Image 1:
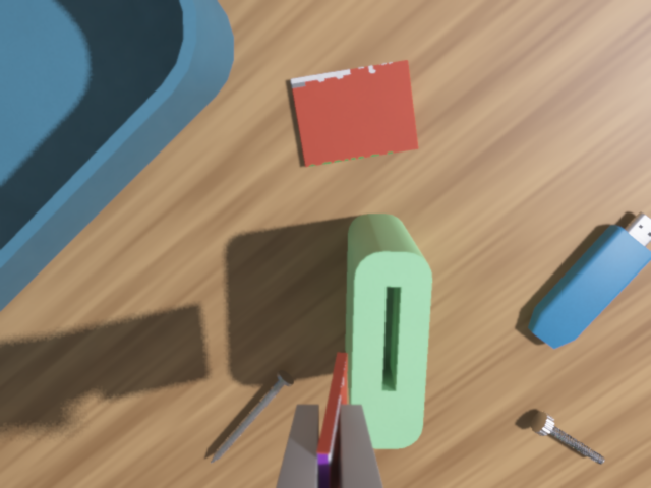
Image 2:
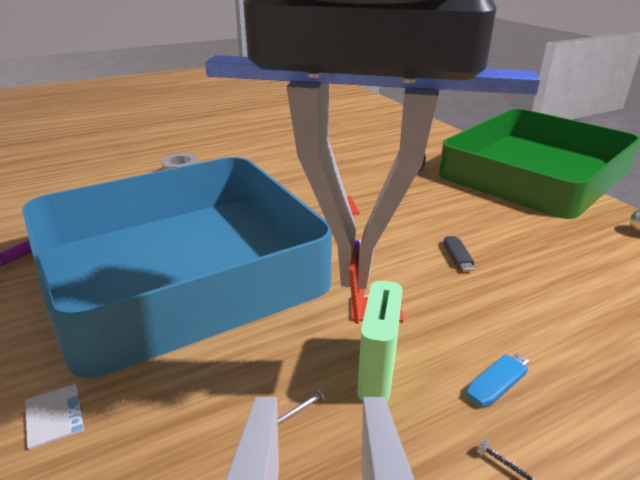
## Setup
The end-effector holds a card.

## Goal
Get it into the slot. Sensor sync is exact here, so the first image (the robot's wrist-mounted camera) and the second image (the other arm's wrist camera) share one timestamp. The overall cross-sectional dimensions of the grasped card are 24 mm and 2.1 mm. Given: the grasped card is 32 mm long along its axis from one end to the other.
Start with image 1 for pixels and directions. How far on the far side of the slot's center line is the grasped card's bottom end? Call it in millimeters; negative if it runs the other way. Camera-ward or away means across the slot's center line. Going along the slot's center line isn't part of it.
+10
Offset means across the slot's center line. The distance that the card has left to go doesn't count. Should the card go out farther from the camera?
No
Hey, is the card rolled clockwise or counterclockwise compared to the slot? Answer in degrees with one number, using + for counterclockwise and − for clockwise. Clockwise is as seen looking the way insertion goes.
+1
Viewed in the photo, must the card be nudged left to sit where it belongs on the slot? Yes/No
No
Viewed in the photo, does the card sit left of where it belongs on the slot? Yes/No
Yes
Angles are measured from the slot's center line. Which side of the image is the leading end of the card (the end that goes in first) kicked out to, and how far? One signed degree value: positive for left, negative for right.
-7°
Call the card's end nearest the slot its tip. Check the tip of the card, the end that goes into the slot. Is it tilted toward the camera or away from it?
Toward the camera
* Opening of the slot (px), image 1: (391, 340)
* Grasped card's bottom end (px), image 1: (342, 401)
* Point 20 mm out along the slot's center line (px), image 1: (403, 384)
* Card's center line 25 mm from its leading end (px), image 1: (328, 484)
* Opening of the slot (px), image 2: (384, 304)
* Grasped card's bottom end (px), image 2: (360, 307)
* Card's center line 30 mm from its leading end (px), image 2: (354, 257)
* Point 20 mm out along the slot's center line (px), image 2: (386, 272)
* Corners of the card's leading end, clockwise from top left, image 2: (361, 291), (365, 291), (358, 324), (354, 323)
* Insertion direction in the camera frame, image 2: [-0.01, 0.86, 0.52]
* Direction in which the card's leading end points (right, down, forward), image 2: [0.12, 0.83, 0.55]
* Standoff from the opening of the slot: 6 mm
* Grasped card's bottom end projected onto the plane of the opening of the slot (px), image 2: (359, 315)
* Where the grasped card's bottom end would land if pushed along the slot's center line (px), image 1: (341, 388)
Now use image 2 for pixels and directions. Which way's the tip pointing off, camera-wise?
Away from the camera.
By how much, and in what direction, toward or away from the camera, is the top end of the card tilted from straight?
3° toward the camera
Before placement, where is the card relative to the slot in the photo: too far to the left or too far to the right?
It's too far to the left.
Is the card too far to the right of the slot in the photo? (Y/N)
N
